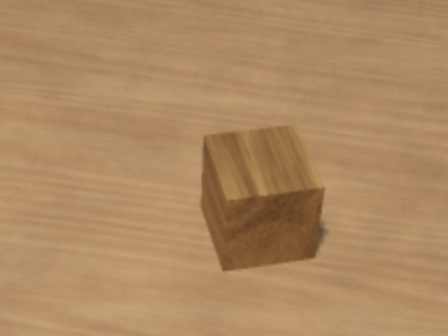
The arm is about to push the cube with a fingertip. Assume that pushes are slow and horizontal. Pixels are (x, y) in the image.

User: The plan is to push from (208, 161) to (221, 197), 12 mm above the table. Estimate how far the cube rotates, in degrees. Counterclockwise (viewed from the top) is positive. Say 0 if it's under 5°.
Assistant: 19
